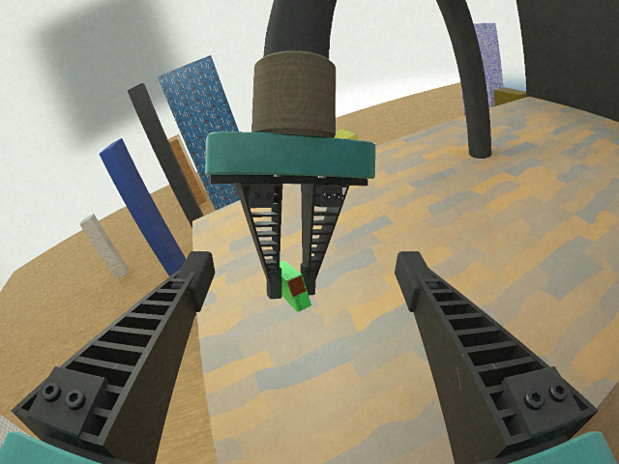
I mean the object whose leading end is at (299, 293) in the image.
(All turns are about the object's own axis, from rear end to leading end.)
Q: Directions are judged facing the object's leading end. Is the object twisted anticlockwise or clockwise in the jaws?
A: anticlockwise
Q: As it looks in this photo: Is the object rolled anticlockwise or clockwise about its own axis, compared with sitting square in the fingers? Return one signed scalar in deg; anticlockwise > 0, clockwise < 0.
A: 19
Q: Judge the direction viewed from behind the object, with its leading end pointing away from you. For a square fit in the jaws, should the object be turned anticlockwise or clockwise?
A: anticlockwise
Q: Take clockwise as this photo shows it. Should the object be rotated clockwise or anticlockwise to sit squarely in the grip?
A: clockwise
